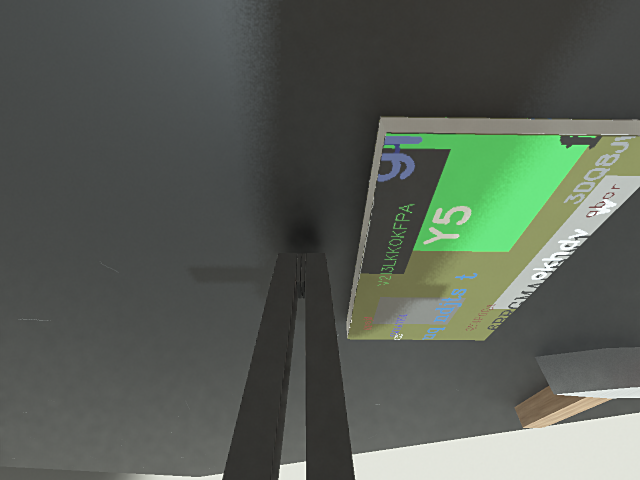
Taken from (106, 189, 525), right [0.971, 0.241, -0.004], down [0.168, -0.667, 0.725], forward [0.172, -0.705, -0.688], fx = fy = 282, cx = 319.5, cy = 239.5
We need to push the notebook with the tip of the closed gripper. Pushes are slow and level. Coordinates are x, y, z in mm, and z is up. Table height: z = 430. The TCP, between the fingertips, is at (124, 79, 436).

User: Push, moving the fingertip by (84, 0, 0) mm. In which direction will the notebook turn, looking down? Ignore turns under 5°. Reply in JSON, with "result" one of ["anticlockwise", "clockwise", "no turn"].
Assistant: {"result": "anticlockwise"}

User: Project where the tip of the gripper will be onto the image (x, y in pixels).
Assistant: (450, 285)

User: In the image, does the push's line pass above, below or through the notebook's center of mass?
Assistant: Below it

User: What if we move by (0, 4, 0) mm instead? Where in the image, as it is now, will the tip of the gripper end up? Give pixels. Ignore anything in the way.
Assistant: (304, 257)

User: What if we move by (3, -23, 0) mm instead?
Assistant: (299, 288)
